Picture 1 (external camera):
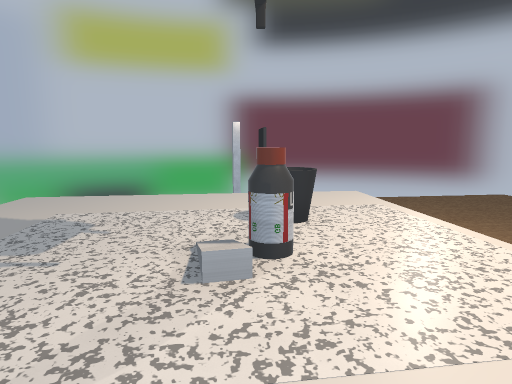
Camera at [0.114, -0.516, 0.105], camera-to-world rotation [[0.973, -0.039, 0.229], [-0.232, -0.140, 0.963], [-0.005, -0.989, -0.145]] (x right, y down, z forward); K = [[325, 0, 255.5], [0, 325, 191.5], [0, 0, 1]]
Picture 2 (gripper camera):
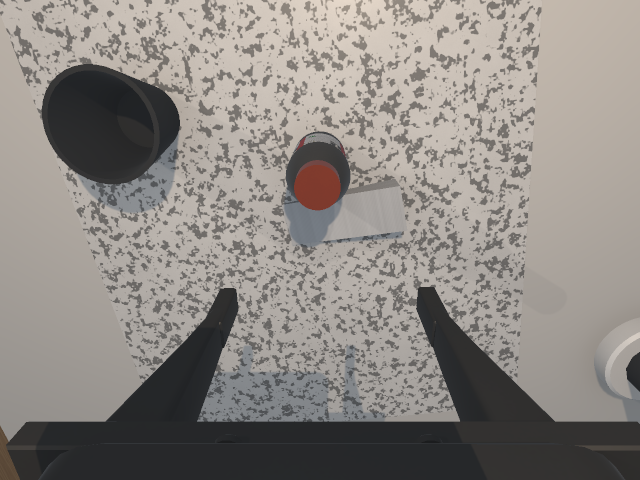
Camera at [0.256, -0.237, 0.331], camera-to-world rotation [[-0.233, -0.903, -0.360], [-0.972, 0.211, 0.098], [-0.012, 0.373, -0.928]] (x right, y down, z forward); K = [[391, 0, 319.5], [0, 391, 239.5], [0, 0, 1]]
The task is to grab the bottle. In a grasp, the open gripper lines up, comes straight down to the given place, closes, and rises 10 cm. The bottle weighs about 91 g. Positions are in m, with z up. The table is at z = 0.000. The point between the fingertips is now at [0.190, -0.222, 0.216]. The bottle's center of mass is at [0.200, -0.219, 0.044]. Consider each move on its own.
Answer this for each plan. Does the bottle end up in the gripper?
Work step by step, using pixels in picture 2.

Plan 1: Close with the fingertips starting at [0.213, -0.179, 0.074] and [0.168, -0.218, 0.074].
Open fingertips: [255, 171] and [328, 222]
Their height above the table: 0.074 m
Way in: clear.
The fingers overlap it by 0.003 m from their tips.
They only catch its edge, so the first finger pushes it aside.
Answer: No

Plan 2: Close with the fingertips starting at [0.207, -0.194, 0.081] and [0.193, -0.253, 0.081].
Open fingertips: [278, 178] and [371, 177]
Their height above the table: 0.081 m
Way in: clear.
The fingers overlap it by 0.020 m from their tips.
Width at the pads: 0.031 m
Once gripped, the pads press on it about 30° from head-on.
Weight: about 91 g
Center of mass: [318, 168], 0.002 m horizontally from the middle of where it's gripped
The pads can hold that.
Answer: Yes

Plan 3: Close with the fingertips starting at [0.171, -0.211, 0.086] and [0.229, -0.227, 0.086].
Open fingertips: [315, 225] and [319, 132]
Their height above the table: 0.086 m
Way in: clear.
The fingers overlap it by 0.016 m from their tips.
Width at the pads: 0.027 m
Once gripped, the pads press on it head-on.
Weight: about 91 g
Center of mass: [318, 168], 0.001 m horizontally from the middle of where it's gripped
The pads can hold that.
Answer: Yes
